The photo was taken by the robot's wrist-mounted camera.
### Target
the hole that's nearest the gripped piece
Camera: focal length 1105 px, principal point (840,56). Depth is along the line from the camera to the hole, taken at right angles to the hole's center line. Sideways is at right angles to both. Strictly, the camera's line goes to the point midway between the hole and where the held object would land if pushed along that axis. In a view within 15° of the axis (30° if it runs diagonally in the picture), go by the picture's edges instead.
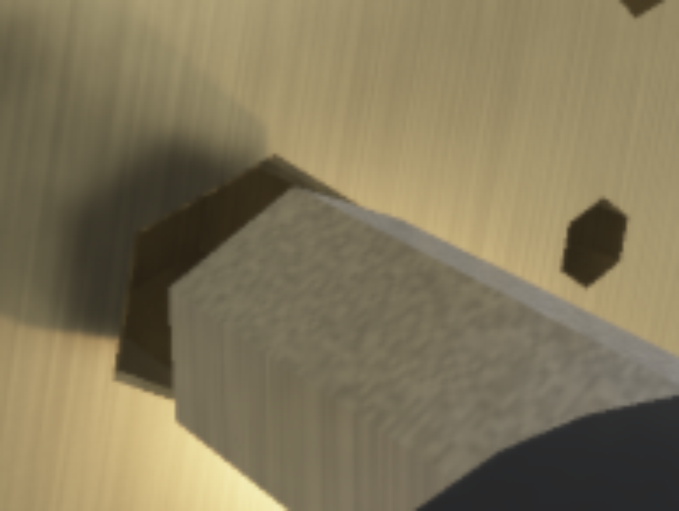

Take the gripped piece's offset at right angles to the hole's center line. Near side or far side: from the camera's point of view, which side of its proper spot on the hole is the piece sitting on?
Near side
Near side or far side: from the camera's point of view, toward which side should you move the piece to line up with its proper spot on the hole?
Far side
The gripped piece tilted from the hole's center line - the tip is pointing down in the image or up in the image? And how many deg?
1° up
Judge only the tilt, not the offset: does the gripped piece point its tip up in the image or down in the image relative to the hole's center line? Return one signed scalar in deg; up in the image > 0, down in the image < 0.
1
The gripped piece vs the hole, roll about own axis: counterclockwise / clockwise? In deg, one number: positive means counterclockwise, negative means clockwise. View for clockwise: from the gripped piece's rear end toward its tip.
11
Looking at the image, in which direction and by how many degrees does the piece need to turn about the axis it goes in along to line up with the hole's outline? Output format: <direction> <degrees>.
clockwise 11
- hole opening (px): (253,289)
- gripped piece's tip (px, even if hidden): (292,310)
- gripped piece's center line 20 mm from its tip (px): (392,373)
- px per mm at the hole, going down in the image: 8.6
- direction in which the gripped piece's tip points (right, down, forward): [-0.82, -0.22, 0.53]
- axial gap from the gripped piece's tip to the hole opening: 13 mm
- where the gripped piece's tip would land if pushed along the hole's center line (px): (234,277)
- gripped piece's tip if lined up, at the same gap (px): (311,322)
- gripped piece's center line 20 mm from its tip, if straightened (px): (393,368)
